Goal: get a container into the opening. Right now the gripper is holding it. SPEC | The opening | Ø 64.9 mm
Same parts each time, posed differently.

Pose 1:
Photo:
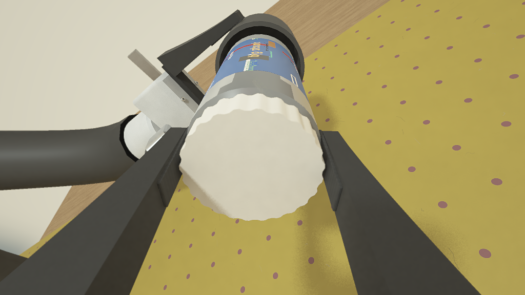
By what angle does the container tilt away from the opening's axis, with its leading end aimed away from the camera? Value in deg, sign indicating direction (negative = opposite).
0
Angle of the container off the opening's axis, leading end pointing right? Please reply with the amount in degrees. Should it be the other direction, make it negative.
0
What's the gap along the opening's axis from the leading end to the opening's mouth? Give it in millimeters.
Hard to tell from this far: probably 0 to 9 mm. A closer look would settle it.

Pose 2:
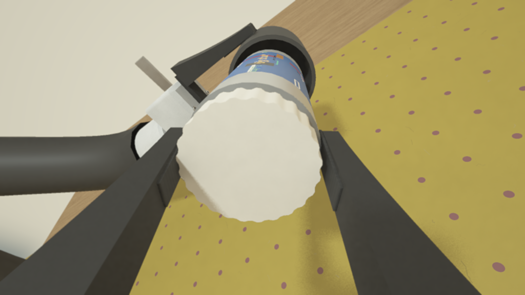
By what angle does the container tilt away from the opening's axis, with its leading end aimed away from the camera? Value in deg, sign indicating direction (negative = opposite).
5
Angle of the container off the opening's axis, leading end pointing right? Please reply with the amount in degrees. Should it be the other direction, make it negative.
3
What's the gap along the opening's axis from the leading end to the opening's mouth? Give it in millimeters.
Hard to tell from this far: probably 0 to 9 mm. A closer look would settle it.

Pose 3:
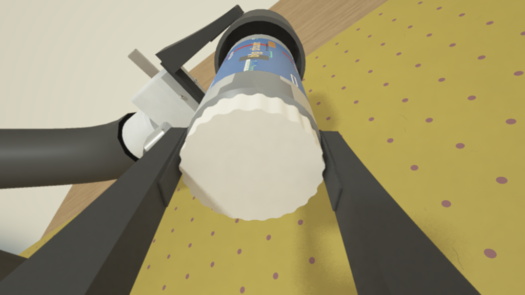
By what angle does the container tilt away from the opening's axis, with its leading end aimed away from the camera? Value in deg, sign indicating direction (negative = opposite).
0
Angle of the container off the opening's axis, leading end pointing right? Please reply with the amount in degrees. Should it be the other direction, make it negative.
0
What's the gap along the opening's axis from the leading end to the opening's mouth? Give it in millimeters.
Hard to tell from this far: probably 0 to 7 mm. A closer look would settle it.

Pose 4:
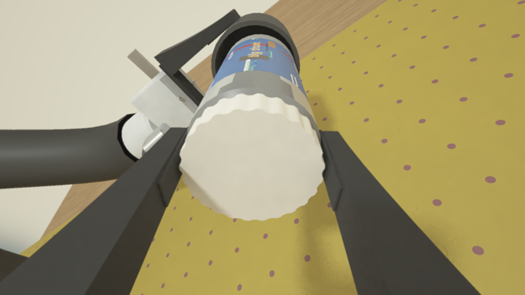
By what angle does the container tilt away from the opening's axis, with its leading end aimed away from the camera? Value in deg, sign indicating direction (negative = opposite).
0
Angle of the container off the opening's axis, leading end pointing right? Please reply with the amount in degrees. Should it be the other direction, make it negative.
0
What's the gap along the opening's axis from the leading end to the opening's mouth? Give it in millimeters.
Hard to tell from this far: probably 0 to 11 mm. A closer look would settle it.

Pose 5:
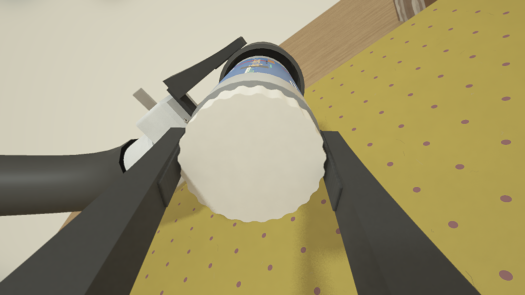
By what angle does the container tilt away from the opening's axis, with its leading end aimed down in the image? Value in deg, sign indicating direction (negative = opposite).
0
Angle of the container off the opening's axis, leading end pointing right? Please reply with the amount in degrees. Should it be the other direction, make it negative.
0
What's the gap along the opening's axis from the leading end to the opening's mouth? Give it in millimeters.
Hard to tell when looking along the axis: probably 0 to 9 mm. A look from the side would settle it.
